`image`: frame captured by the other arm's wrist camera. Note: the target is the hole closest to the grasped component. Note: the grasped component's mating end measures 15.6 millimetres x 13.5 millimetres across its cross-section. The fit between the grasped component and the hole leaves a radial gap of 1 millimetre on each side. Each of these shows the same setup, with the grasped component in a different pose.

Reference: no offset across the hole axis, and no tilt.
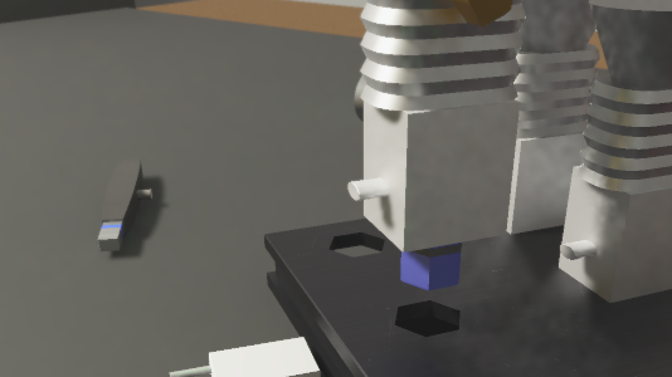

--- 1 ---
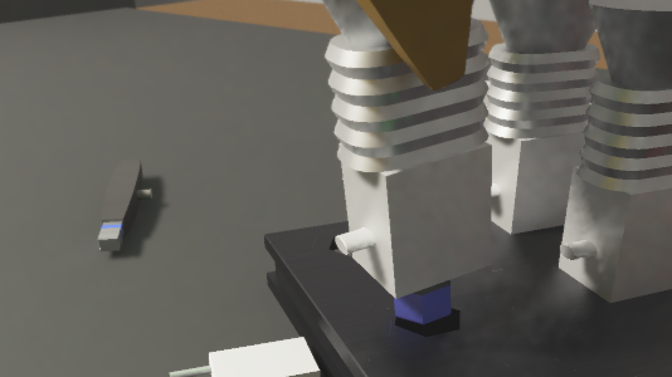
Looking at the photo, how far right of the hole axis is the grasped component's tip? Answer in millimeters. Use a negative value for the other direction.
-1.3
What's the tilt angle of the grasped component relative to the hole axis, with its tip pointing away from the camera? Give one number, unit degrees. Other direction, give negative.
5
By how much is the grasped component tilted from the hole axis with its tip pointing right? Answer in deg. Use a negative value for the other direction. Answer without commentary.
5
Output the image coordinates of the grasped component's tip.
[423, 307]

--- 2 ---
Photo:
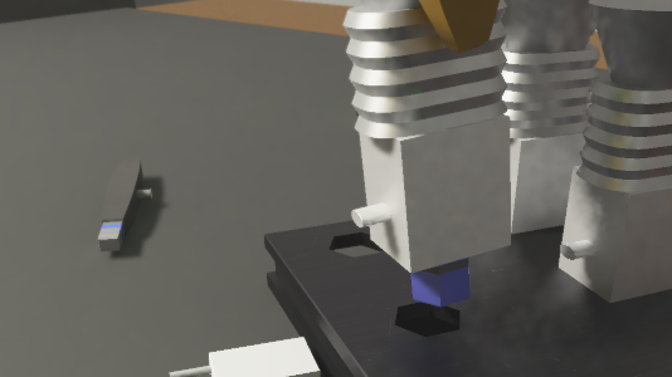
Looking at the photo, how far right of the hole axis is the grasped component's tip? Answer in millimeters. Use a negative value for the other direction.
3.0
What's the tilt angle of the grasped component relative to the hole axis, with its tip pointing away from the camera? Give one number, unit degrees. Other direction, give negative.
0
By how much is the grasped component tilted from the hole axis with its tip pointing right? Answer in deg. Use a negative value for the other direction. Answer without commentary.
6
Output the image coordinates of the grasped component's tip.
[441, 292]

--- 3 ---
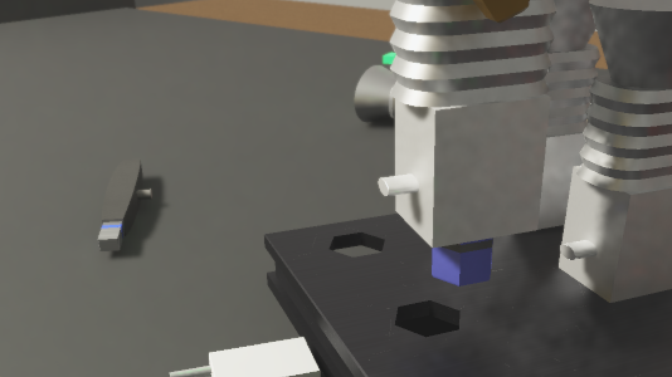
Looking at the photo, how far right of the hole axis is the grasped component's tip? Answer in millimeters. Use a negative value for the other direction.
7.4
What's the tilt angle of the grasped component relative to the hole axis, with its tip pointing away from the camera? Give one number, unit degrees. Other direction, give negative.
1
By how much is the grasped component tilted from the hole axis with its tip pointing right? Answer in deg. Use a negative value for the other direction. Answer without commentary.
2
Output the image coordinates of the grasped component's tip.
[462, 271]

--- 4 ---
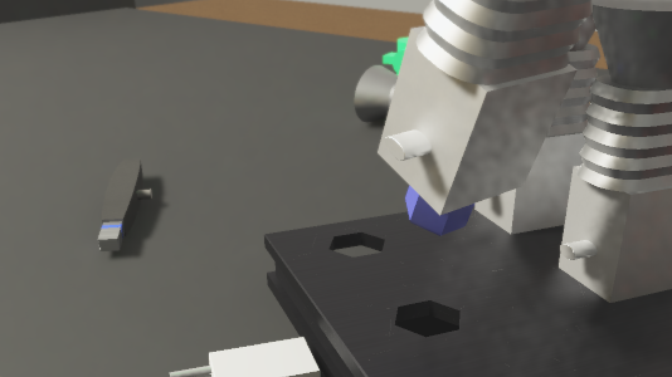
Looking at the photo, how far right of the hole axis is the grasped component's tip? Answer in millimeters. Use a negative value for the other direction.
0.2
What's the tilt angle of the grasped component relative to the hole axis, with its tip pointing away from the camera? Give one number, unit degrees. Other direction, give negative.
17
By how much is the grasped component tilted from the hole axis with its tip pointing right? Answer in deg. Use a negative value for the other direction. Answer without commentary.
-14
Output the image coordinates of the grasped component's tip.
[434, 214]

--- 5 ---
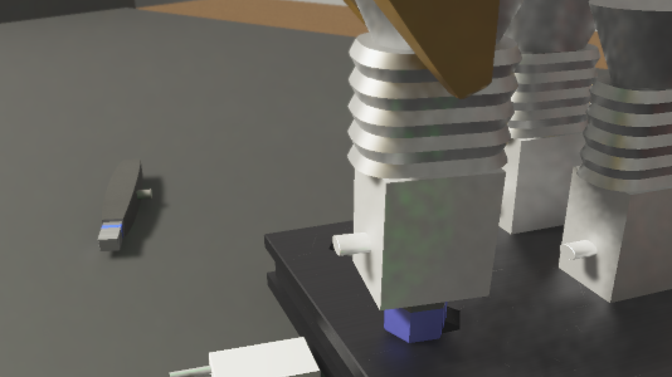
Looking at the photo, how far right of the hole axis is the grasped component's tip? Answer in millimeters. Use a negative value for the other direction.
-3.1
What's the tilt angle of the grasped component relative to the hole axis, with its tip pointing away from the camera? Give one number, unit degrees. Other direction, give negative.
3
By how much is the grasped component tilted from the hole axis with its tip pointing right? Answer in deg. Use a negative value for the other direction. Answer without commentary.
-2
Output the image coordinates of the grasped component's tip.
[414, 325]
